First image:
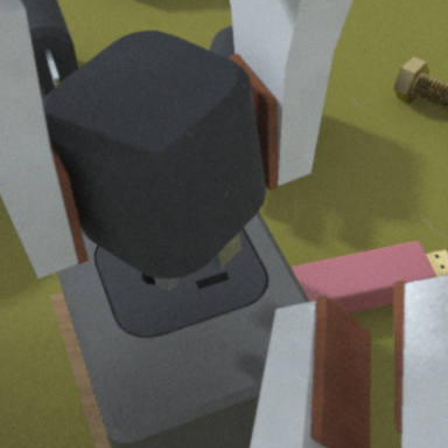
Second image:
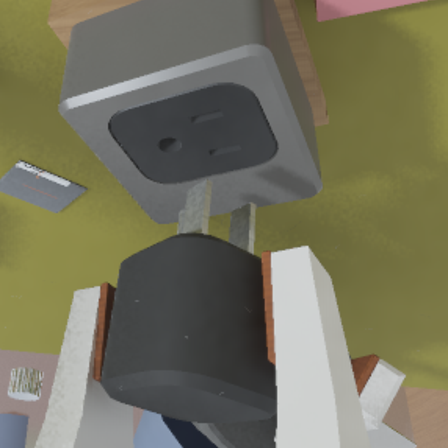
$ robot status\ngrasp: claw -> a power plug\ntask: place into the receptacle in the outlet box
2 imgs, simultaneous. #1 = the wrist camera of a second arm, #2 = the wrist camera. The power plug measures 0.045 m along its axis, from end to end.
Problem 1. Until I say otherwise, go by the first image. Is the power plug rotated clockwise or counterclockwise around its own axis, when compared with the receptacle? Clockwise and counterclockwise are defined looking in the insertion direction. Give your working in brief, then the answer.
Across its tip, its midline runs from [160, 289] to [214, 234]
Matched to the receptacle, that would run from [149, 276] to [226, 246]
So it's rolled about 29° counterclockwise
So: counterclockwise

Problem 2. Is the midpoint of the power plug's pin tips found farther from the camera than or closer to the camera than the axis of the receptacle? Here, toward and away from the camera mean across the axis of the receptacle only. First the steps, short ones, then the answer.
The first image: tip at [188, 261], receptacle at [180, 266]
The second image: tip at [206, 203], receptacle at [193, 139]
Let g be the gap along the axis, d the offset away from the first image's camera, and s the offset to the right in the first image
s ≈ 1.8 mm
In the first image it looks 0.7 mm out along the axis: 0.64 g + 0.77 d - 0.01 s = 0.7
In the second image it looks 14.6 mm out along the axis: 0.79 g - 0.61 d - 0.08 s = 14.6
Solving: g = 11.8 mm, d = -8.9 mm
So: closer

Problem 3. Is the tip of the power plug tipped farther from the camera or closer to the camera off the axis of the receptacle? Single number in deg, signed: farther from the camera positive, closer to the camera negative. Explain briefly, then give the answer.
If it were straight, the power plug would be seen about 40° from end-on
It's seen about 39° from end-on
Its back end leans 40 - 39 = 1° closer to the camera, so its tip points farther from the camera
So: 1

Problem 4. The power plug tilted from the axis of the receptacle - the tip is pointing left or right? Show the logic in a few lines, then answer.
Tip at [188, 261]
30 mm back along its center line: [159, 154]
If it were straight, that would be at [175, 149]
The difference has a component of 16.2 px left
At about 5.83 px/mm, that's 16.2 / 5.83 = 2.8 mm
Its back end leans asin(2.8 / 30) = 5° that way, so its tip points right
So: right
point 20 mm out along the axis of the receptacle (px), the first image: [171, 201]
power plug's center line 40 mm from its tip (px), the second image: [189, 380]
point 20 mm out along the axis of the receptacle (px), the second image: [193, 214]
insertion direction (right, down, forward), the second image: [0.08, -0.84, 0.53]
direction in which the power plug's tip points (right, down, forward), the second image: [0.16, -0.86, 0.49]
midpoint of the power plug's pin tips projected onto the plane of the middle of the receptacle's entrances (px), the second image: [206, 161]
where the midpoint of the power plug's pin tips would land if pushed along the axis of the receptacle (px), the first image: [192, 297]
